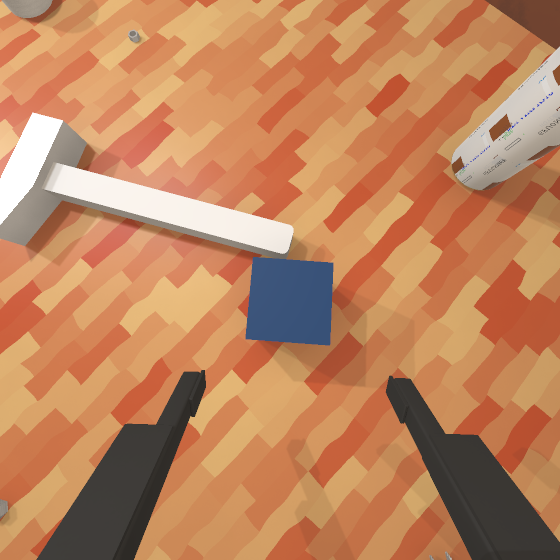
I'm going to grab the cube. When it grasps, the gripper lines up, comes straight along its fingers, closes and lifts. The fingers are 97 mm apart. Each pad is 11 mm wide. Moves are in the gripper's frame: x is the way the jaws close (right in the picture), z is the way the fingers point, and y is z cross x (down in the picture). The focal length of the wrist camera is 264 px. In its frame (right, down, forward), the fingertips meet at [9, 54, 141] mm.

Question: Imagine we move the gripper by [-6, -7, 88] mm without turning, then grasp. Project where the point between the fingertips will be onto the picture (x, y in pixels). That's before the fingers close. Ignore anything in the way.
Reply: [285, 299]

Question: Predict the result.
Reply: It's held firmly, and lifts cleanly.

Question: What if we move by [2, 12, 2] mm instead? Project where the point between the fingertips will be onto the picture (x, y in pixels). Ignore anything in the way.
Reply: [297, 395]

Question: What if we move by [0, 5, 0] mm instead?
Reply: [295, 387]
